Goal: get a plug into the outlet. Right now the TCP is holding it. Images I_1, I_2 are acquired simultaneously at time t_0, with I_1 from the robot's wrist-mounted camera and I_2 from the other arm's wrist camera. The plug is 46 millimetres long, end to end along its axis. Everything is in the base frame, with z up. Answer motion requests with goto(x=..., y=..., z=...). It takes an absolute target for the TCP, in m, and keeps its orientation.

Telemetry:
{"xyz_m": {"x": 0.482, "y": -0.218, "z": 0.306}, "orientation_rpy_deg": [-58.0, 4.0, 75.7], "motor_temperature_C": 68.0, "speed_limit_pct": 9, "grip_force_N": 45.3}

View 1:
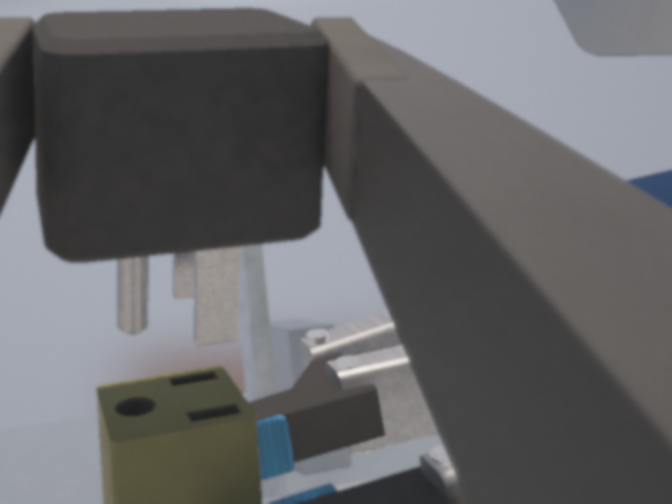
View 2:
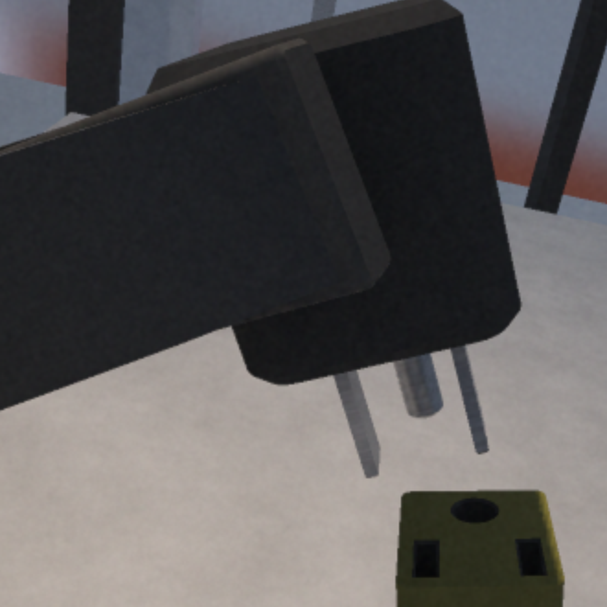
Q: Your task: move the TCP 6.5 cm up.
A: goto(x=0.482, y=-0.218, z=0.371)
